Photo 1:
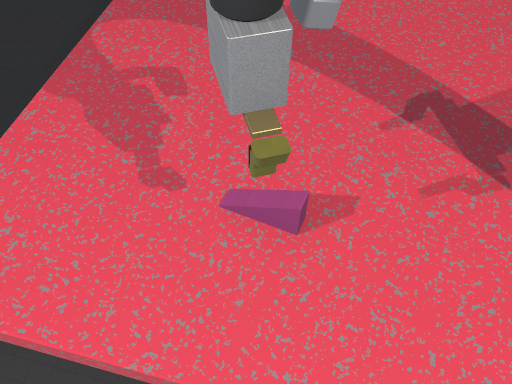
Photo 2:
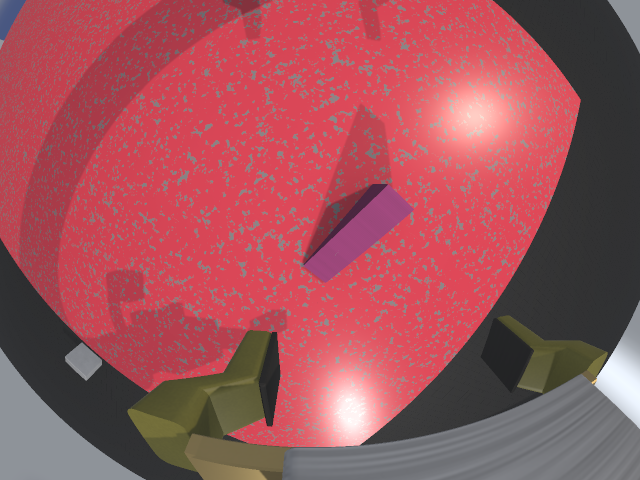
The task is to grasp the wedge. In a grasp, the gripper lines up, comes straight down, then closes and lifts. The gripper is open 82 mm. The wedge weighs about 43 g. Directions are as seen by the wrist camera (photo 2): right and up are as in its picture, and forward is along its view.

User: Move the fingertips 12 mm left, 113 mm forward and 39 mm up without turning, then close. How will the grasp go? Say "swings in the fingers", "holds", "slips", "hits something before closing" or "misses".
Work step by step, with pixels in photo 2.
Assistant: Open fingertips: [285, 240] and [390, 241]
Their height above the table: 8 mm
Way in: clear.
The fingers overlap it by 24 mm from their tips.
Width at the pads: 45 mm
Once gripped, the pads press on it head-on.
Weight: about 43 g
Center of mass: [362, 225], 15 mm horizontally from the middle of where it's gripped
The pads can hold that.
Answer: holds

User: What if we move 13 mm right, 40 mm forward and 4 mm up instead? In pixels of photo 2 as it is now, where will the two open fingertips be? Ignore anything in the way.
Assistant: [318, 312] and [465, 304]

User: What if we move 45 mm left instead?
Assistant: [167, 341] and [384, 352]
